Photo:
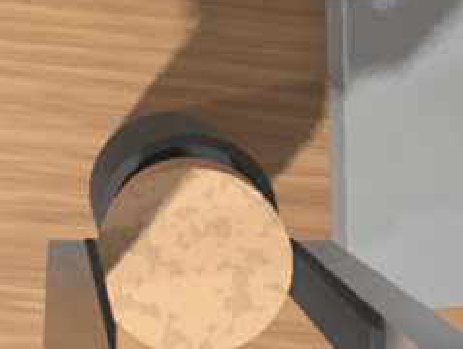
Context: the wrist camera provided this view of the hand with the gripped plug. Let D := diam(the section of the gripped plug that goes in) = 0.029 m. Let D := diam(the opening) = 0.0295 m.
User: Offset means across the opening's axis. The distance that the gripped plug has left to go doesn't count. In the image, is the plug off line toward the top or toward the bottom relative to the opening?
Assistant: Toward the top
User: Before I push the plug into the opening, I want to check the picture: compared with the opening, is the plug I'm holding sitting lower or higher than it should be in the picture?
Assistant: higher
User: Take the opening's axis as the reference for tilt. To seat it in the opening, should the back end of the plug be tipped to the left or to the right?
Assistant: right
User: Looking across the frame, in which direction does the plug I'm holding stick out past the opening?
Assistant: To the left.
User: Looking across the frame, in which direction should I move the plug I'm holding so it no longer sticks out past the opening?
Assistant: To the right.
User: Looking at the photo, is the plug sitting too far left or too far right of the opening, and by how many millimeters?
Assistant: Too far left, 1 mm
